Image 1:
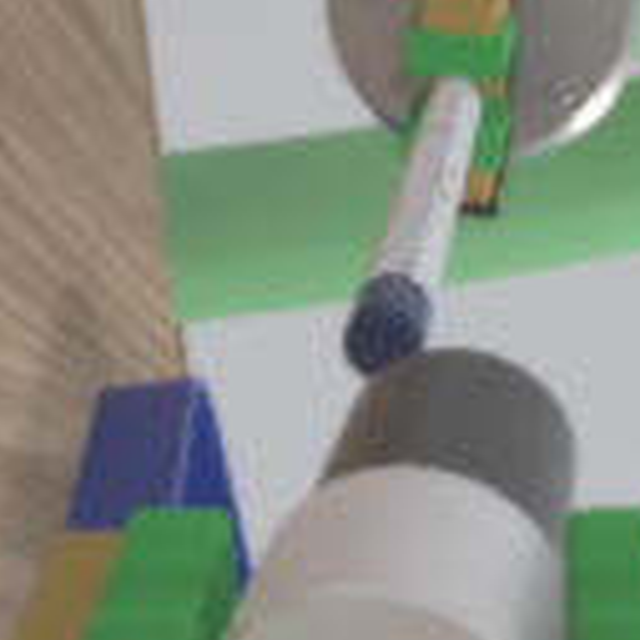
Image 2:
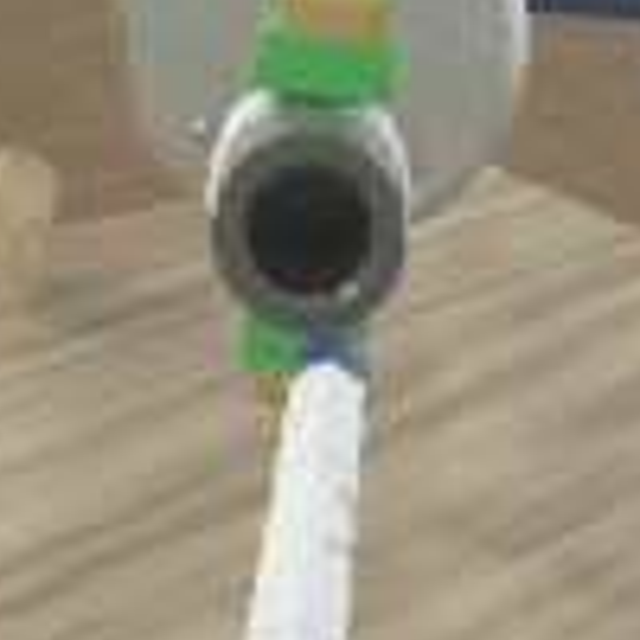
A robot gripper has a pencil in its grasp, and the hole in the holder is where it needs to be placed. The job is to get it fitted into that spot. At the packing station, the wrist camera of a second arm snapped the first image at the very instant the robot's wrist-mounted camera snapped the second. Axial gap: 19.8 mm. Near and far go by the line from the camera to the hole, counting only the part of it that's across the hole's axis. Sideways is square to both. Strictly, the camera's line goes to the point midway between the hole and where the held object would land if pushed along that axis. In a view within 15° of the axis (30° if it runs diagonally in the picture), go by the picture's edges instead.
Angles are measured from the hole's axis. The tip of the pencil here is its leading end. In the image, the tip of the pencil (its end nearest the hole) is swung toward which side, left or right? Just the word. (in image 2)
right
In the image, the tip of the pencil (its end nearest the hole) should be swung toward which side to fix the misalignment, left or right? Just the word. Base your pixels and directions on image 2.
left
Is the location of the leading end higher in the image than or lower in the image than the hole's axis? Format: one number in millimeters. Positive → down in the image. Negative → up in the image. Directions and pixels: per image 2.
+11
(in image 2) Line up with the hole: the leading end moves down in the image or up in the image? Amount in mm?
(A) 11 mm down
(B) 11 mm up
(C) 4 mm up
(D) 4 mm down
B
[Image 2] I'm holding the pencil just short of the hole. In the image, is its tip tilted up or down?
Up
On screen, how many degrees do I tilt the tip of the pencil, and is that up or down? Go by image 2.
3°, down
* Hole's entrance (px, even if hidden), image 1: x=459, y=460
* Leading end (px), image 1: x=382, y=347
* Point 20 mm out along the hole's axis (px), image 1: x=483, y=379
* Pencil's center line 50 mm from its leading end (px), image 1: x=420, y=218
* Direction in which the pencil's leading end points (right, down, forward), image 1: [-0.02, 0.46, -0.89]
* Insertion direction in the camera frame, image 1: [-0.08, 0.49, -0.87]
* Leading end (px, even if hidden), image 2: x=331, y=367
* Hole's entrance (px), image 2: x=309, y=235
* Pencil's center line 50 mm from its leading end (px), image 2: x=312, y=521
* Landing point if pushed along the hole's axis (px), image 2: x=330, y=330
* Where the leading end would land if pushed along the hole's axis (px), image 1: x=348, y=424
